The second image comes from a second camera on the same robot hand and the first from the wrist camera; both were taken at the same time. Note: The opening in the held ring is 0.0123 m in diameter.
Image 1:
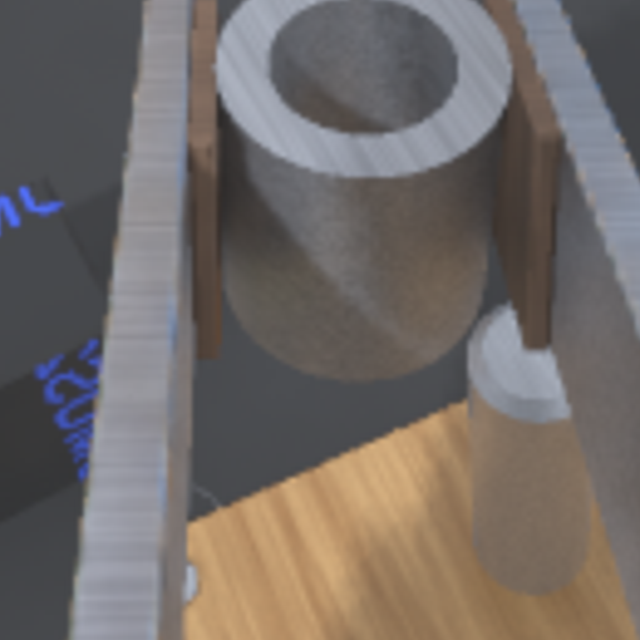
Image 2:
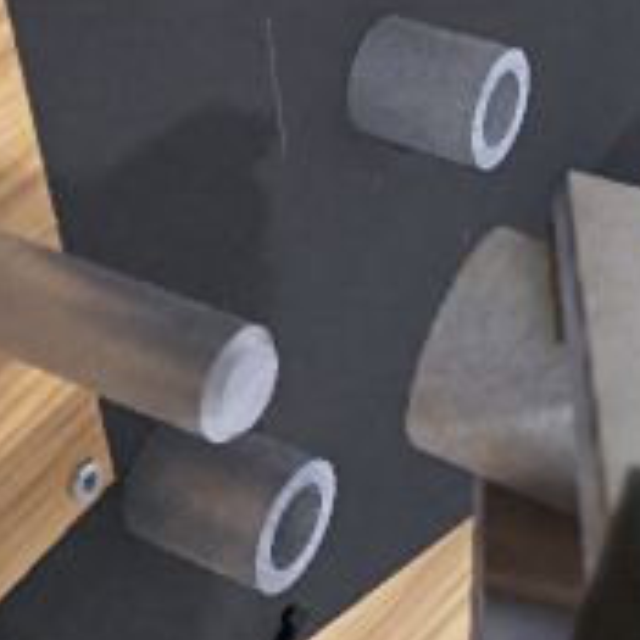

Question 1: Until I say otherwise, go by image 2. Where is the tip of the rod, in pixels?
(250, 388)

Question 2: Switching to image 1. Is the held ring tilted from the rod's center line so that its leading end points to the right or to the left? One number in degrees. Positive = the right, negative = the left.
-5

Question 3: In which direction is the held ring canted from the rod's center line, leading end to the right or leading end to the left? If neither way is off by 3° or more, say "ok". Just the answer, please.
Left

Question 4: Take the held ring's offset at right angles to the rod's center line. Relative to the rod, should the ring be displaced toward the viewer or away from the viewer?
Away from the viewer

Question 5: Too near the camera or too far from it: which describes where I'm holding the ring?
Too near the camera.

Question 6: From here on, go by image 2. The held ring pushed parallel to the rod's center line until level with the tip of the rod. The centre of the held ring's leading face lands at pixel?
(241, 258)

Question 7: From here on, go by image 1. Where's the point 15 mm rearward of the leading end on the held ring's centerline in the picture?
(359, 133)

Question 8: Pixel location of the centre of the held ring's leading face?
(353, 269)

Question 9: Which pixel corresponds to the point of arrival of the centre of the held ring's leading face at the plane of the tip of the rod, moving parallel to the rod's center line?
(369, 408)

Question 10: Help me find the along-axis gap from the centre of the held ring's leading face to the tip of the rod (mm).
21.2

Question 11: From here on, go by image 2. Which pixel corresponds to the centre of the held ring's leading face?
(459, 335)

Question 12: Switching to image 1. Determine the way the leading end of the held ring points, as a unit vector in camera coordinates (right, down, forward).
[0.01, 0.75, 0.66]

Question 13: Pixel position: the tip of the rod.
(535, 351)

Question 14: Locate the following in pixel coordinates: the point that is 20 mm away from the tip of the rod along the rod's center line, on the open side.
(538, 217)

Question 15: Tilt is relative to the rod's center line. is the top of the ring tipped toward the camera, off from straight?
no

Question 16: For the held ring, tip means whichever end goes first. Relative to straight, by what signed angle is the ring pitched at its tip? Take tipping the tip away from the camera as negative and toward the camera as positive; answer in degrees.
+5°

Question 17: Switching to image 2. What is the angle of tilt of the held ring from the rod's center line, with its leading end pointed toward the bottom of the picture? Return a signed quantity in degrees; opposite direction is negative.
-3

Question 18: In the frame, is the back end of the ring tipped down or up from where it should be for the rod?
down

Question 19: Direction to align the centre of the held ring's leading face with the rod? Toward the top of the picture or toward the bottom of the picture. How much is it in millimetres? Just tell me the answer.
10.4 mm down

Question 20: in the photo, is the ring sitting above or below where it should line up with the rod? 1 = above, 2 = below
1
